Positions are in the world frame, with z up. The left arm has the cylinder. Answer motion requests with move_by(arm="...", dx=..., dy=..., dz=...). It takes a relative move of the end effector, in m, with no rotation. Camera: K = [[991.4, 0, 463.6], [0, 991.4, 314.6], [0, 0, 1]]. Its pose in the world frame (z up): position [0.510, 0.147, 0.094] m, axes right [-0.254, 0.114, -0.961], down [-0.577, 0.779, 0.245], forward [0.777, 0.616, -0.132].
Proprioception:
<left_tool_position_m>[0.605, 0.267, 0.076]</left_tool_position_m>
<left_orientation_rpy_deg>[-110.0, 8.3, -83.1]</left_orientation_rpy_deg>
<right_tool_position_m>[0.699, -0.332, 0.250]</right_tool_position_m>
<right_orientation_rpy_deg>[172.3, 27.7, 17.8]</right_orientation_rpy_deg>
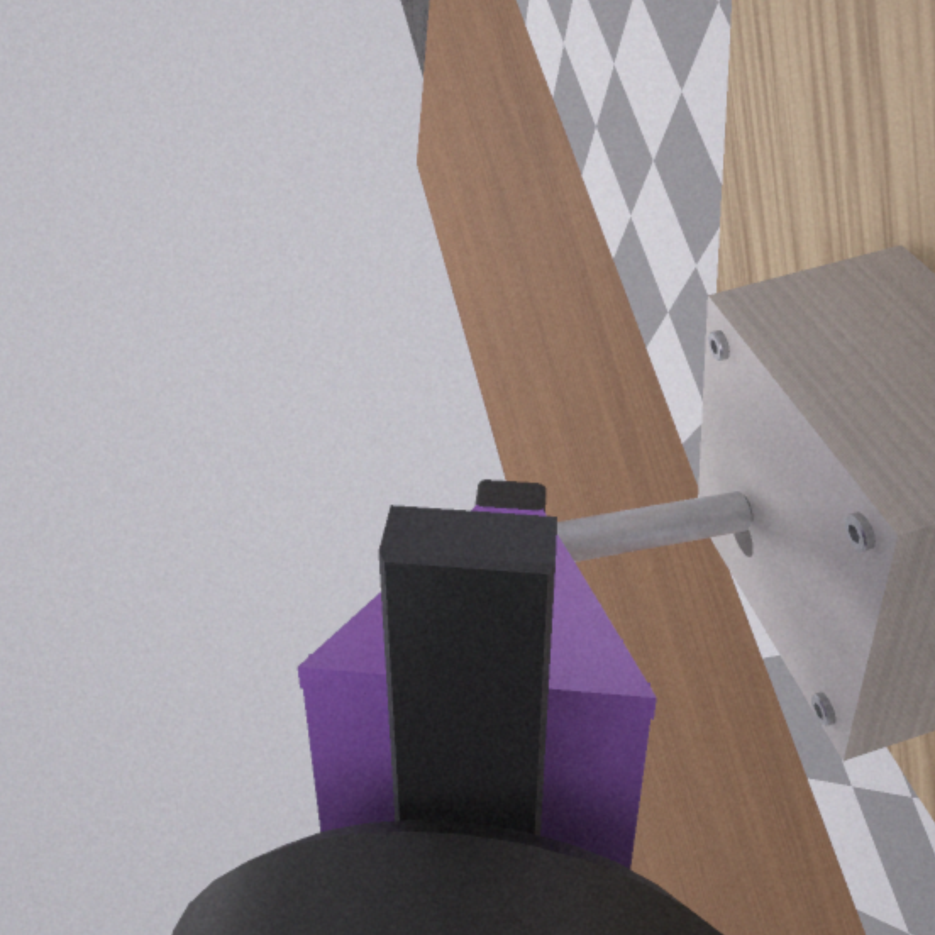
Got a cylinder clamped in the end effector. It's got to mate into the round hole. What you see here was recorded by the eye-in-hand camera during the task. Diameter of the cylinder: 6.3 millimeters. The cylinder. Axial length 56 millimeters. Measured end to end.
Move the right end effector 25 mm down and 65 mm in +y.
move_by(arm="right", dx=0.000, dy=0.065, dz=-0.025)
